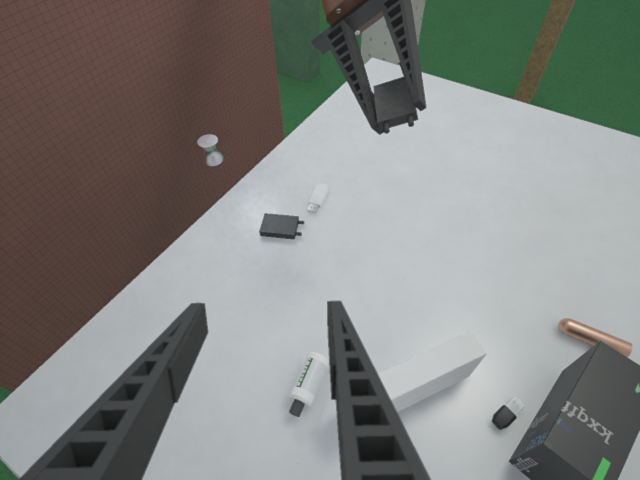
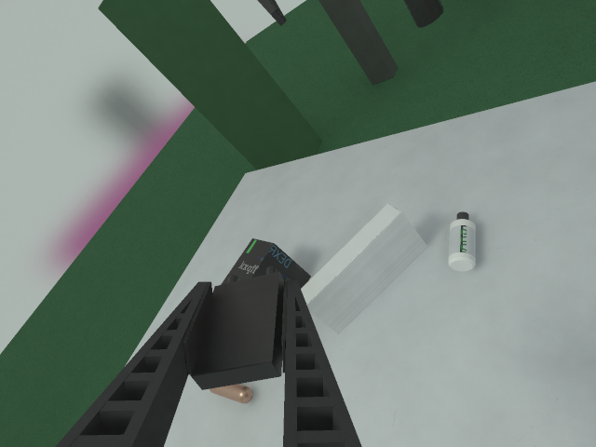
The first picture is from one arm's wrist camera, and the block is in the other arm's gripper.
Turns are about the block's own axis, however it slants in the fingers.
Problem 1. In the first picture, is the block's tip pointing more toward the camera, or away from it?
toward
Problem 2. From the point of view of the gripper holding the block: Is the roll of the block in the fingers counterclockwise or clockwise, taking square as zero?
counterclockwise
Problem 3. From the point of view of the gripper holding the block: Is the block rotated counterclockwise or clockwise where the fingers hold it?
counterclockwise
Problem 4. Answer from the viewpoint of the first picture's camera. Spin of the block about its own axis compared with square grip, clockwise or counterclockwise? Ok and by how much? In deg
17.4° clockwise
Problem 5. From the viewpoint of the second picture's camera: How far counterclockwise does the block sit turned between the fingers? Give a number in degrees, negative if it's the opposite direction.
+17.4
